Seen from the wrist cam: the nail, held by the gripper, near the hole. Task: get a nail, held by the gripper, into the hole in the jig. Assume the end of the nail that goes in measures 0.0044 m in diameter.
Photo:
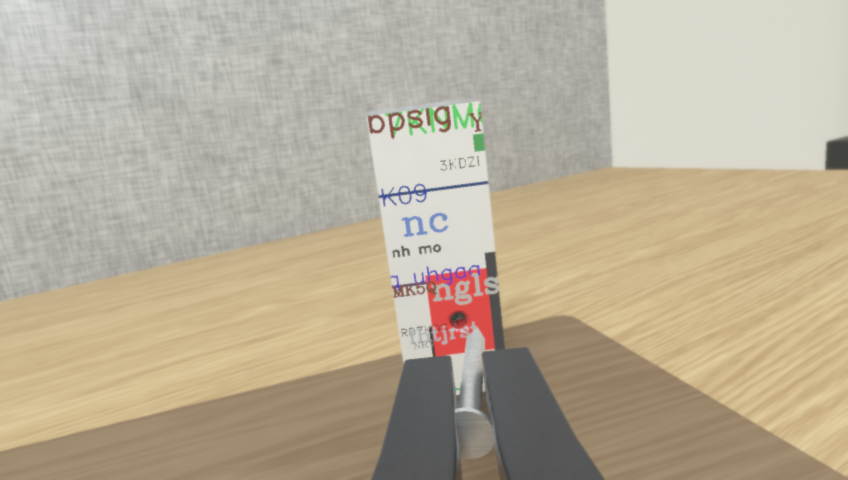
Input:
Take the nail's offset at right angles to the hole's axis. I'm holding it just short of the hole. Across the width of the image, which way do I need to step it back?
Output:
To the left.
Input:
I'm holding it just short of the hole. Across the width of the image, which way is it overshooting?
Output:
To the right.
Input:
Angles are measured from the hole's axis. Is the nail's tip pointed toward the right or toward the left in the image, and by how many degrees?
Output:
Toward the right, 10°
